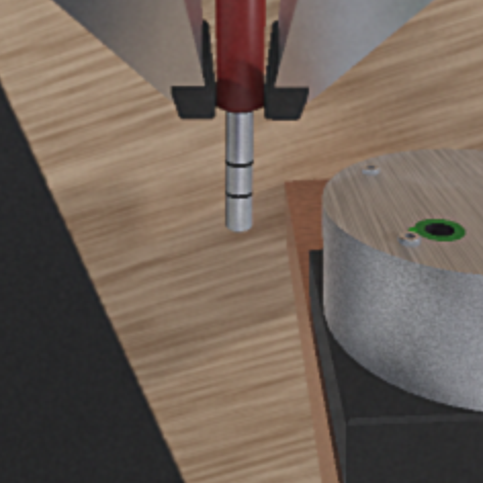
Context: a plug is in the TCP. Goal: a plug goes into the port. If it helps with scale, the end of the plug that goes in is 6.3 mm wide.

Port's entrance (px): [439, 229]
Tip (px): [238, 228]
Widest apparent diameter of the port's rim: 31 px
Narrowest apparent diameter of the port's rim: 13 px
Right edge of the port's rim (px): [454, 230]
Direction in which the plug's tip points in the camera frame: [-0.01, 0.95, 0.31]
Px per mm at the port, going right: 4.5
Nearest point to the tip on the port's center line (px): [439, 222]
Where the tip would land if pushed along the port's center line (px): [239, 235]
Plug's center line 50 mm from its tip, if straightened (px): [225, 13]

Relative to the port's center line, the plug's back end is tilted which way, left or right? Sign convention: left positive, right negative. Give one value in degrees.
-4

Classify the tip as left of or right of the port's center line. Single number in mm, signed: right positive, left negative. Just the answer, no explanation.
-46.3

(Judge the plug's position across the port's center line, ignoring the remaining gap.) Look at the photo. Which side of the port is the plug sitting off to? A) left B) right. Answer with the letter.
A
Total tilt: 4 deg
